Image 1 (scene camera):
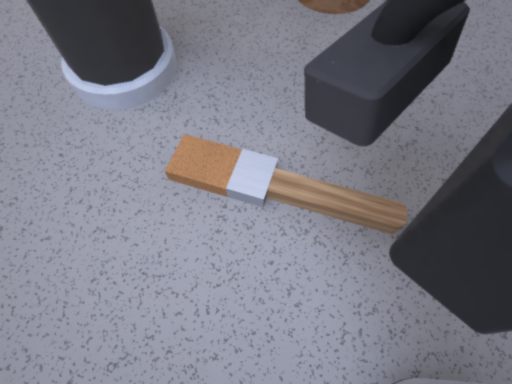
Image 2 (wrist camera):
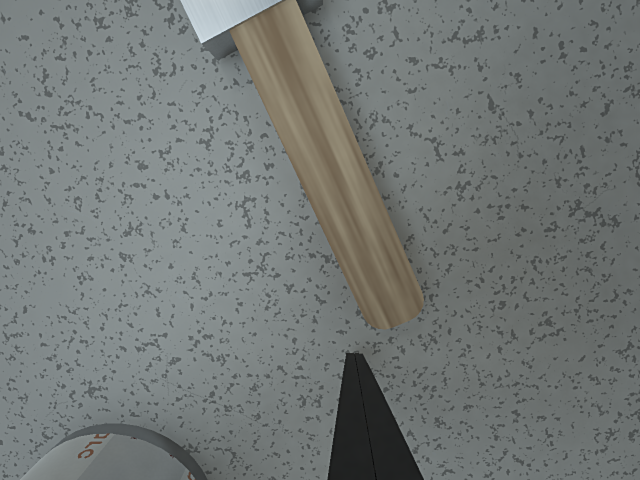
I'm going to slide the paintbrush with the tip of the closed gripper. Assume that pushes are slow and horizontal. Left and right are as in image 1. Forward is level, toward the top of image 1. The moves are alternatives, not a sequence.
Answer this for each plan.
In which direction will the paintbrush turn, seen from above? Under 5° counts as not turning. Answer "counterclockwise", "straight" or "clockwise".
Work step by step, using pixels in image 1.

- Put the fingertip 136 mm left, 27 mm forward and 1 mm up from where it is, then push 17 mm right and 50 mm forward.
Center of mass: (270, 182)
Path: (198, 210) to (226, 147)
Looking along the push, its line passes 39 mm left of the center of mass.
Pushing on the left turns it clockwise.
Answer: clockwise

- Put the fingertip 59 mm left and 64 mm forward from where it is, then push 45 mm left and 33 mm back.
Center of mass: (270, 182)
Path: (310, 163) to (246, 206)
Looking along the push, its line passes 4 mm left of the center of mass.
The fingertip meets that side 36° from head-on, so it slides along it, and the force ends up left of the center of mass.
That turns it clockwise.
Answer: clockwise

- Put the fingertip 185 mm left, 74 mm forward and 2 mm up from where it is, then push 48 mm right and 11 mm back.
Center of mass: (270, 182)
Path: (134, 151) to (199, 164)
Looking along the push, its line passes 3 mm left of the center of mass.
That leaves almost no lever to turn it.
Answer: straight

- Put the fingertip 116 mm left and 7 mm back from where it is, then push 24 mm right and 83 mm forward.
Center of mass: (270, 182)
Path: (225, 262) to (263, 149)
Looking along the push, its line passes 12 mm left of the center of mass.
Pushing on the left turns it clockwise.
Answer: clockwise

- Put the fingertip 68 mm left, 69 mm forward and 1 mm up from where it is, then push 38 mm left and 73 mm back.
Center of mass: (270, 182)
Path: (297, 157) to (243, 257)
Looking along the push, its line passes 9 mm left of the center of mass.
Pushing on the left turns it clockwise.
Answer: clockwise

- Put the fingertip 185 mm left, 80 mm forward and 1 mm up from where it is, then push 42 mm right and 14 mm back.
Center of mass: (270, 182)
Path: (136, 145) to (192, 161)
The line of the push goes through the center of mass.
That leaves almost no lever to turn it.
Answer: straight
